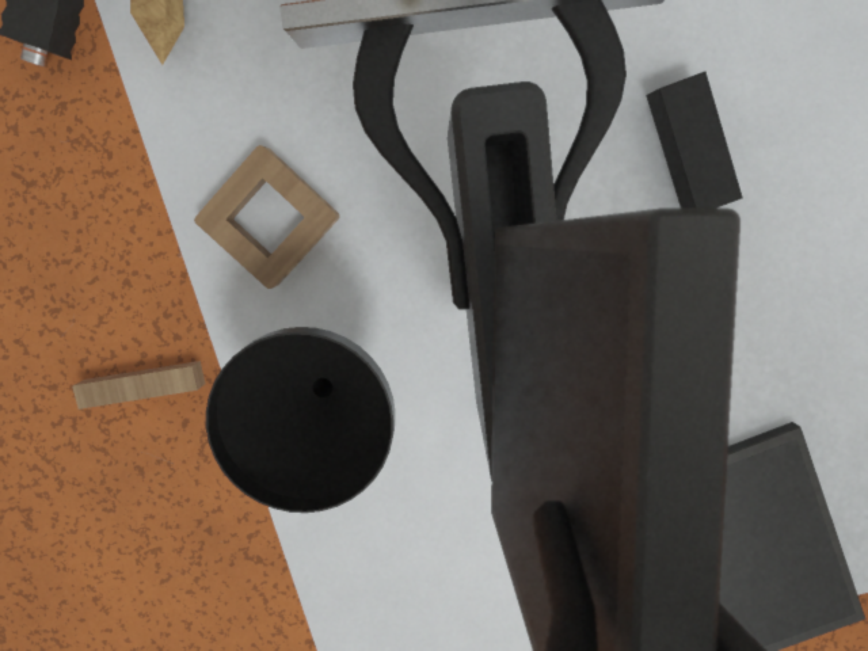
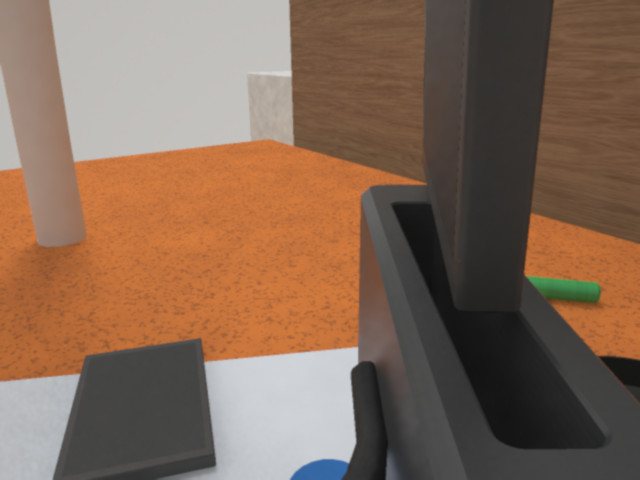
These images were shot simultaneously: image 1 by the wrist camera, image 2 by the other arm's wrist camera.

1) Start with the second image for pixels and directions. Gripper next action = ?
Swing the held handset's tail end 3.2 degrees away from the viewer, pivoting on its tip. Twist it 6.9 degrees anticlockwise, as seen from its tail end. Move the held handset 0.6 mm to the right and 20.2 mm toward the viewer. Then push it straight in.
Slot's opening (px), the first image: (519, 288)
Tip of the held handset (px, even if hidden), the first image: (508, 375)
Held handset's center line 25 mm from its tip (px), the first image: (526, 399)
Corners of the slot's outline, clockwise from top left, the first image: (484, 136), (525, 131), (552, 430), (514, 434)
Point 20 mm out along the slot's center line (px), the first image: (531, 300)
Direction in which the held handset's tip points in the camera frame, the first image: [-0.04, -0.12, 0.99]
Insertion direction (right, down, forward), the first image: [0.01, -0.17, 0.98]
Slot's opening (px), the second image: (453, 269)
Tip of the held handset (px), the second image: (454, 214)
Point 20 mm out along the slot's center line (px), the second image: (466, 129)
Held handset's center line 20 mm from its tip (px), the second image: (460, 99)
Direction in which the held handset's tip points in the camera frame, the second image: [0.06, 0.92, 0.39]
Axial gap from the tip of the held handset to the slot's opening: 2.1 mm
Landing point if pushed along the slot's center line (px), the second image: (453, 225)
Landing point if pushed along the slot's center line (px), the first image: (507, 373)
